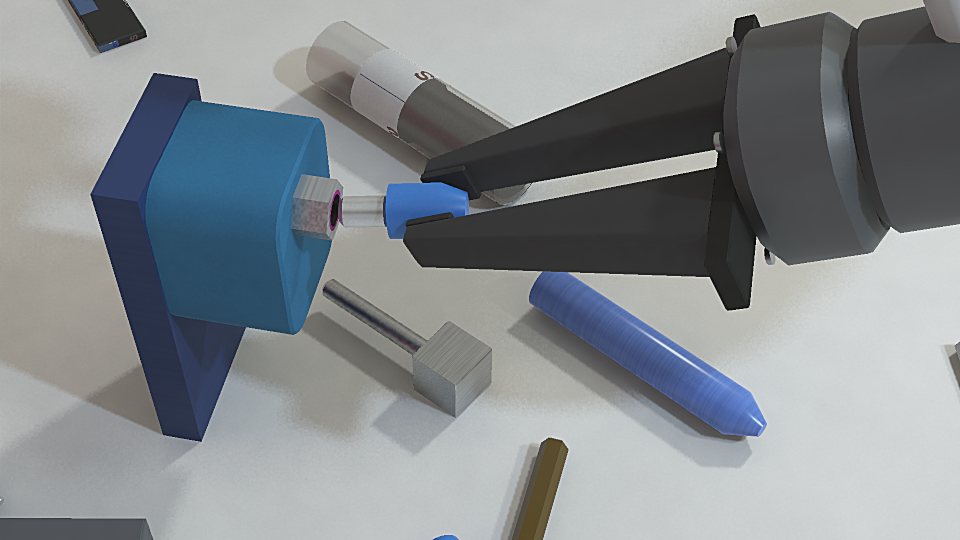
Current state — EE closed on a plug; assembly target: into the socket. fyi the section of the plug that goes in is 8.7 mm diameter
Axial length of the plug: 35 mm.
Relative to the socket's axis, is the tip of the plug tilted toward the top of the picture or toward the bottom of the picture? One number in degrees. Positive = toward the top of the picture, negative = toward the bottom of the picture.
-9
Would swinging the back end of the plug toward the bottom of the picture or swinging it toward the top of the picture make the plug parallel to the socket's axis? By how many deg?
down, 9 degrees
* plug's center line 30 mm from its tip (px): (447, 210)
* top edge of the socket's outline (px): (337, 193)
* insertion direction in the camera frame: [-0.98, -0.15, 0.12]
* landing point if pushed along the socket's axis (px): (333, 210)
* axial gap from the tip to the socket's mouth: 1.9 mm
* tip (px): (340, 211)
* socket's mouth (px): (335, 210)
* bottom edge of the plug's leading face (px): (340, 222)
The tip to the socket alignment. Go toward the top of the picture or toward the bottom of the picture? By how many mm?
up, 0.2 mm
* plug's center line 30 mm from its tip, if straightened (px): (446, 227)
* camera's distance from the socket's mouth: 39.2 cm
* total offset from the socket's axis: 1.4 mm
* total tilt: 9 degrees
